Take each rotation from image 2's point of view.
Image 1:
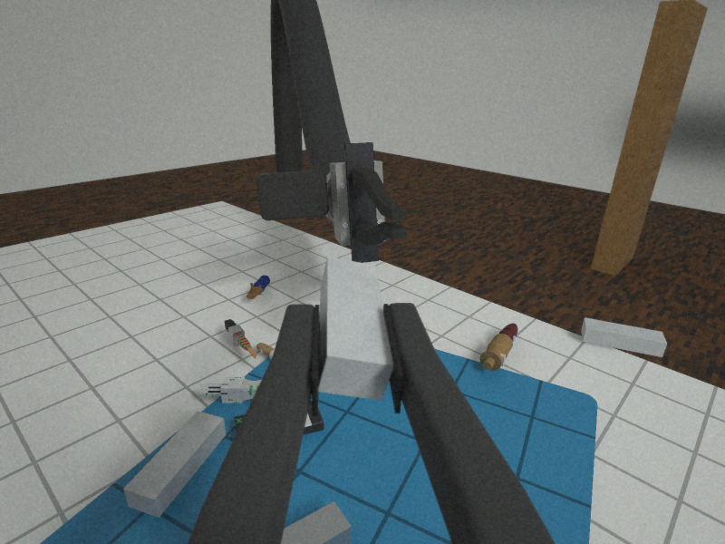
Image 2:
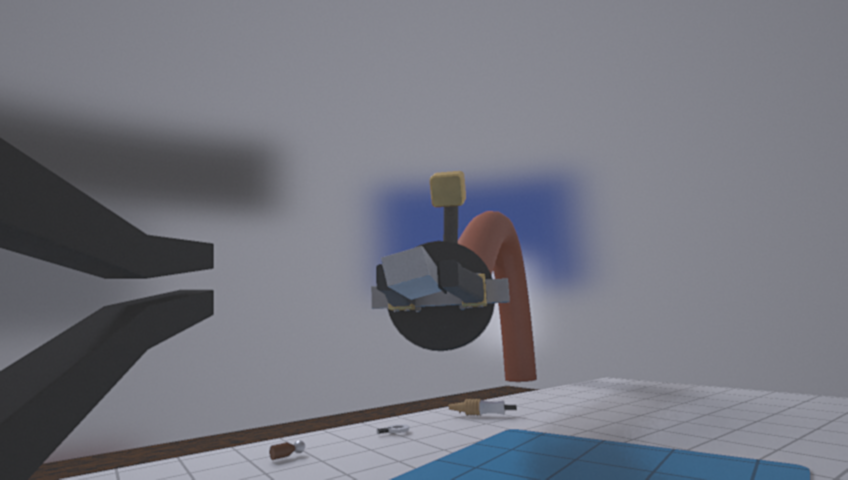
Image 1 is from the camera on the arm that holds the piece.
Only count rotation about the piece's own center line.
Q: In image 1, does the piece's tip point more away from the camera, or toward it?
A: away
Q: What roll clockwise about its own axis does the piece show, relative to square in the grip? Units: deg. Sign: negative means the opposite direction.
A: -13
